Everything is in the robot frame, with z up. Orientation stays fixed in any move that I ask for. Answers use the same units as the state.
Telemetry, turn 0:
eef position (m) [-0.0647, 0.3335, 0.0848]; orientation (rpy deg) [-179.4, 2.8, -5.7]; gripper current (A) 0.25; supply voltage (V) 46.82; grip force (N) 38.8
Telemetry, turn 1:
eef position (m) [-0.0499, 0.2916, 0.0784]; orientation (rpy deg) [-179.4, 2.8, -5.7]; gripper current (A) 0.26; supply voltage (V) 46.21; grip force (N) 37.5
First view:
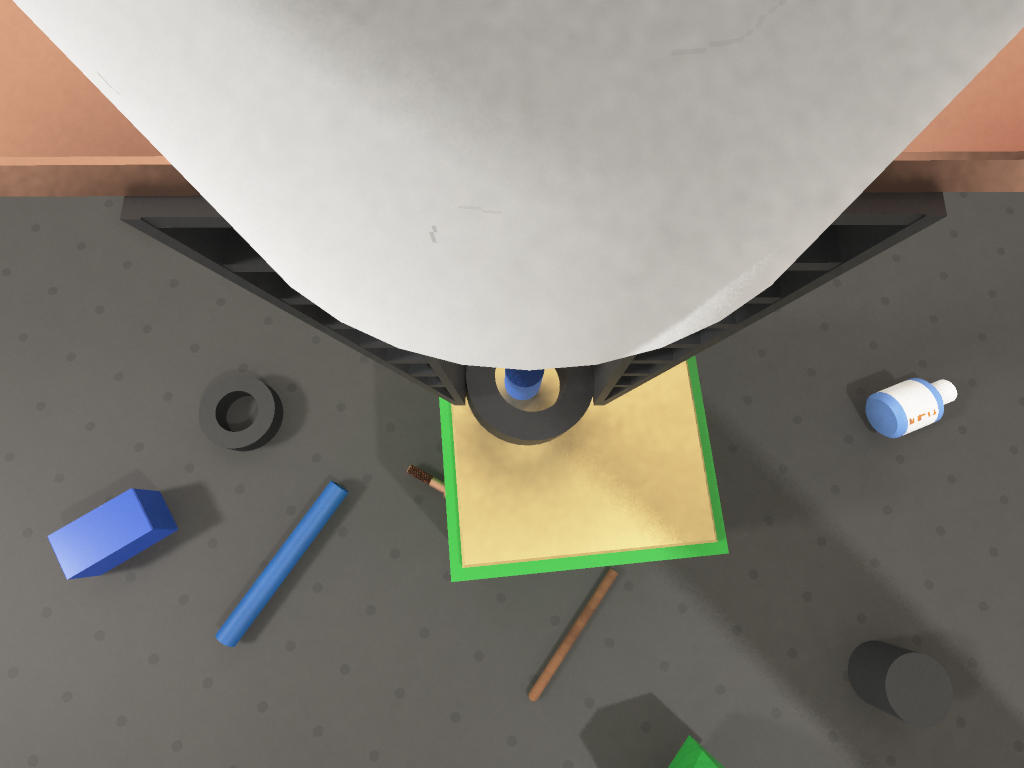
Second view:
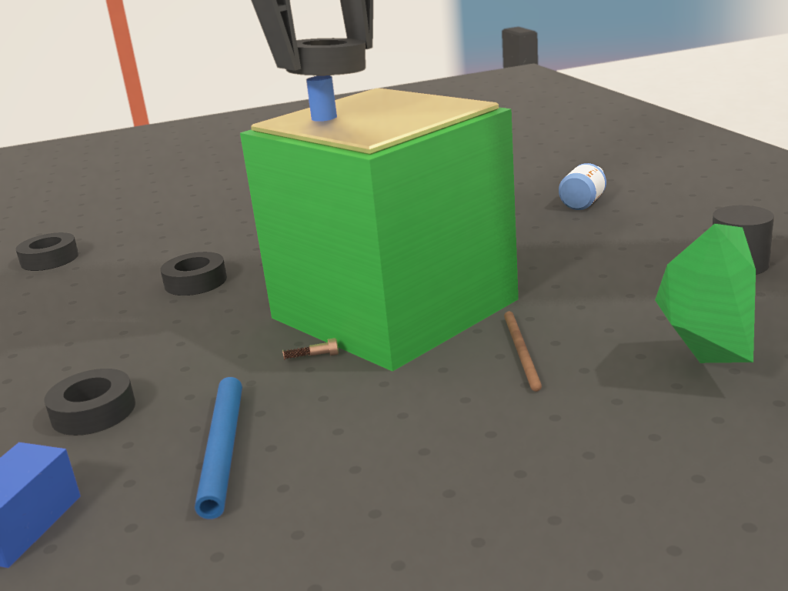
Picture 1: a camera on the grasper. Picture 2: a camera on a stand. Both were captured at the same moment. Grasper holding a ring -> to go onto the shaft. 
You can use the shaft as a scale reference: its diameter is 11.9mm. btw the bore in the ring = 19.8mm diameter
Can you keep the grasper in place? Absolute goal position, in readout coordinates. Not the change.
[-0.0499, 0.2916, 0.0784]
